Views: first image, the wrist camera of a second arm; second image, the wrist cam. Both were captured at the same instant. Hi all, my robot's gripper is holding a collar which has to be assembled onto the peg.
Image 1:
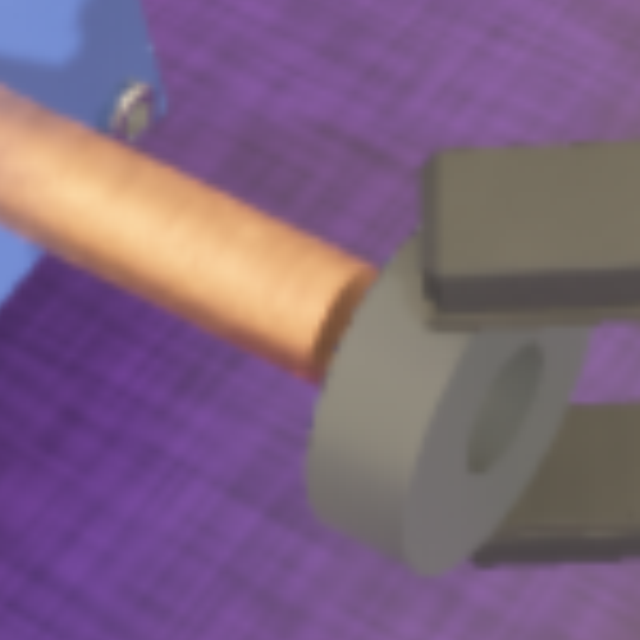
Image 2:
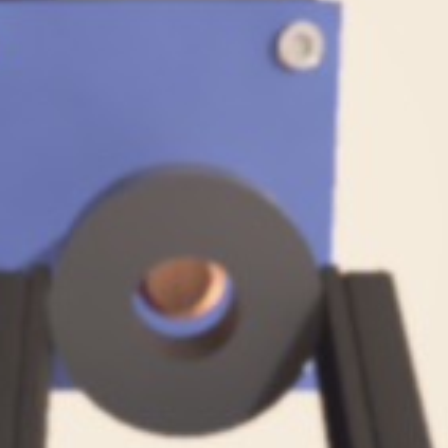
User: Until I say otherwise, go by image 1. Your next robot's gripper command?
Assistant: It's lined up and straight, so guide it straight on.
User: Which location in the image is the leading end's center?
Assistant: (407, 360)
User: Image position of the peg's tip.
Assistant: (362, 335)
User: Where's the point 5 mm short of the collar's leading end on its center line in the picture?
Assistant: (474, 394)
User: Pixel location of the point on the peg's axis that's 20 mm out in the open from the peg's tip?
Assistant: (637, 471)
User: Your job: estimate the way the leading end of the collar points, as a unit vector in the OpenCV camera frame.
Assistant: [-0.86, -0.40, 0.32]
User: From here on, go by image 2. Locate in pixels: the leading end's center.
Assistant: (181, 287)
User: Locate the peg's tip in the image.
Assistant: (180, 279)
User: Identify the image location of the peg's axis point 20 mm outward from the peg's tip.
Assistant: (193, 347)
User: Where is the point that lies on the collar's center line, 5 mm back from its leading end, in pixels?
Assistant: (184, 302)
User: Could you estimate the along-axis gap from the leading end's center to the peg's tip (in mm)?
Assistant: 3.5 mm
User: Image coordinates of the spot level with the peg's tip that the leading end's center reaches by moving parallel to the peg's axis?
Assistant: (179, 277)
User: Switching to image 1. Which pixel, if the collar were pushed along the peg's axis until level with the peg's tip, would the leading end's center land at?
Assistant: (361, 337)
